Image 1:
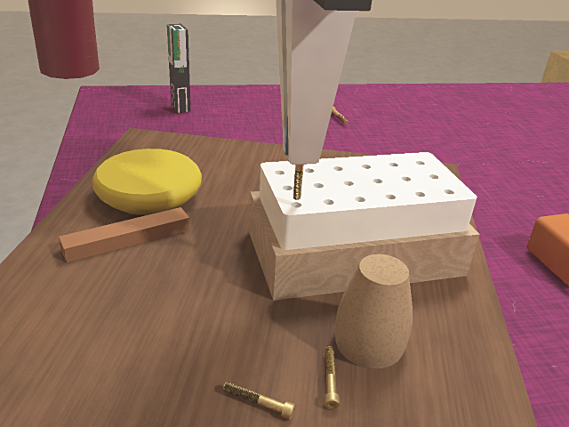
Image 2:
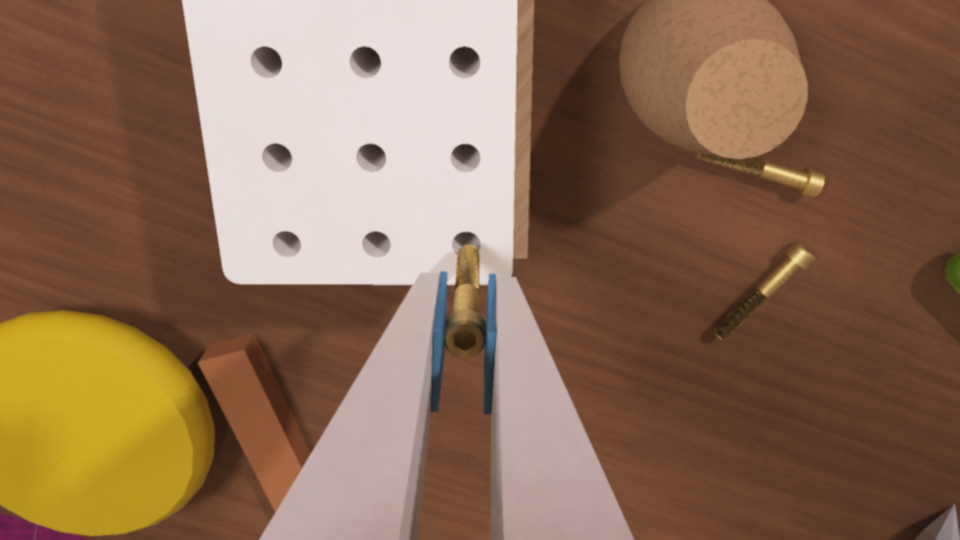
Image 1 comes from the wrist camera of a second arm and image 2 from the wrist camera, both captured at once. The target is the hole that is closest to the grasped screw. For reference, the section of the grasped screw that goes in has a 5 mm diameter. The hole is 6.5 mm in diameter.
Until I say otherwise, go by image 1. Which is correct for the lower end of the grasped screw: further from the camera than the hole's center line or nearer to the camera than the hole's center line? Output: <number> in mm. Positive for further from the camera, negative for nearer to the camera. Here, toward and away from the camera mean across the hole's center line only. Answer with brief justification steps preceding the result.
Image 1: tip at (296, 198), hole at (296, 204)
Image 2: tip at (468, 254), hole at (466, 244)
Let g be the gap along the axis, d the offset away from image 1's camera, and s the offset to the right in image 1
s ≈ 0.0 mm
In image 1 it looks 3.9 mm out along the axis: 0.86 g + 0.52 d = 3.9
In image 2 it looks 0.6 mm across the axis (right is positive): -0.97 d + 0.25 s = 0.6
Solving: g = 4.9 mm, d = -0.6 mm
Answer: -0.6
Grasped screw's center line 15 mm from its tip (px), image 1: (298, 175)
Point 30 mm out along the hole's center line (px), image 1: (300, 158)
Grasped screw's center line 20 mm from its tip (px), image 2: (466, 296)
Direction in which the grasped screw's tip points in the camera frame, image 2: [0.01, -0.43, 0.90]
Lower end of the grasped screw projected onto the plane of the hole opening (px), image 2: (469, 245)
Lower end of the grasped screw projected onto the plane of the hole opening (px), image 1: (296, 205)
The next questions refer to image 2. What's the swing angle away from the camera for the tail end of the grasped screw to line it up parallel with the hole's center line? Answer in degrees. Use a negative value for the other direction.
0
